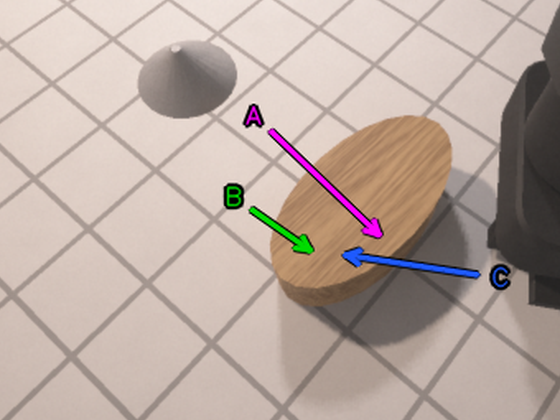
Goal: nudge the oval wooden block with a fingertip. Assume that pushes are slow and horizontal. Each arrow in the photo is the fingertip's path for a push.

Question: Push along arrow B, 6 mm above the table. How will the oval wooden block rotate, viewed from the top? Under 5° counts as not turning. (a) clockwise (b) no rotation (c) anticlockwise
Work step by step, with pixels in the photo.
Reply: The push goes from [252, 209] to [309, 250].
In the photo, it goes mostly right.
The center of mass is at [363, 209]. Projected to the push's height, it's at [362, 218].
The push's line passes below the center of mass.
Pushing right, below the center of mass, turns it counterclockwise.
Answer: c
